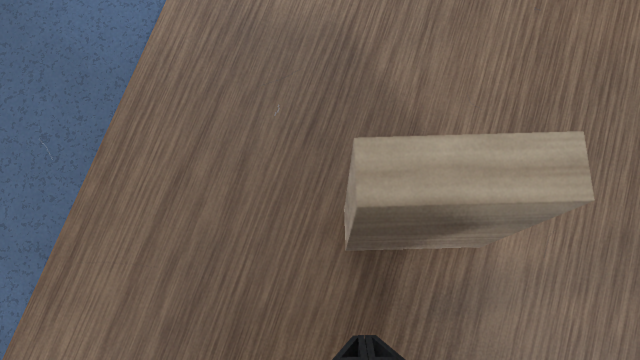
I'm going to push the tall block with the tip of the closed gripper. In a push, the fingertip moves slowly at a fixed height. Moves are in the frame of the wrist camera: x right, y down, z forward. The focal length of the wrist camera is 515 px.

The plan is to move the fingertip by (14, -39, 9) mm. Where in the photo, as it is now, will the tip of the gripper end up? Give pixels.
(405, 214)

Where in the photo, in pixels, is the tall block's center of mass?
(433, 206)

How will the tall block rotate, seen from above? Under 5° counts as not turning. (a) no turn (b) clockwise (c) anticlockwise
b
